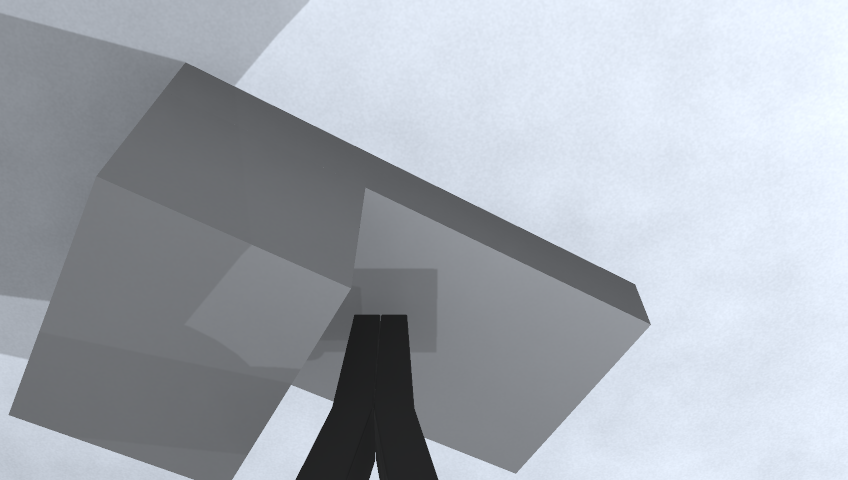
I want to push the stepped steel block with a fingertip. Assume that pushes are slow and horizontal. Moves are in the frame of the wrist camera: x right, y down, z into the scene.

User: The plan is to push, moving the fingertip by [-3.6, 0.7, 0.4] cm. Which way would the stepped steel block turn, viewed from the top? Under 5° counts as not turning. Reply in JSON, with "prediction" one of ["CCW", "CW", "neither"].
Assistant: {"prediction": "CW"}

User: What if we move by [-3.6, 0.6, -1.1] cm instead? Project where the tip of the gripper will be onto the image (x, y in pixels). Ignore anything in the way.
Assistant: [210, 377]

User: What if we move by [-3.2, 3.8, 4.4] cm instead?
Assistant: [279, 453]
